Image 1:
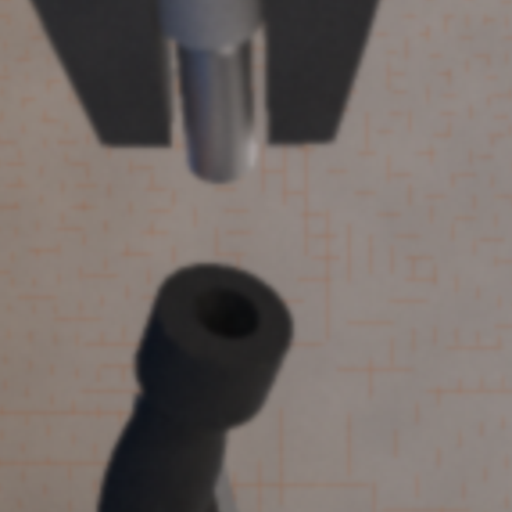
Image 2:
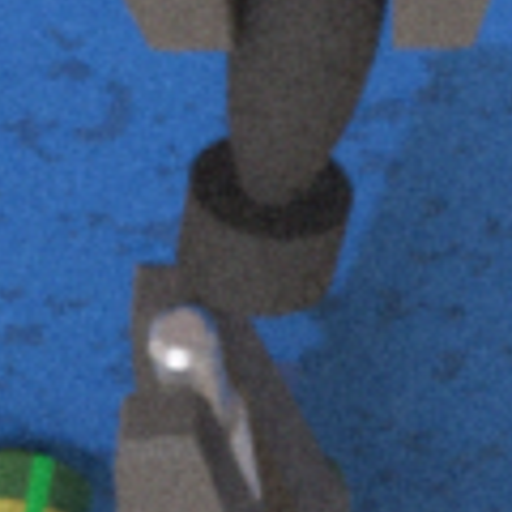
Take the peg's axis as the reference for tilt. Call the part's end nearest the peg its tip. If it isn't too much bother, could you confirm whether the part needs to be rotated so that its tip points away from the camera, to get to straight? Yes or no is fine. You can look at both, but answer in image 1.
No
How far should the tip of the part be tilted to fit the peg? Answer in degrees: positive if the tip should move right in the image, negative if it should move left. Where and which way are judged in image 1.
-19°
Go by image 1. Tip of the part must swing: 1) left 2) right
1
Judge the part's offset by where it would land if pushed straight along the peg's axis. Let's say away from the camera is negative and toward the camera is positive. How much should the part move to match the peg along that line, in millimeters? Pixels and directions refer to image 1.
-8.9 mm
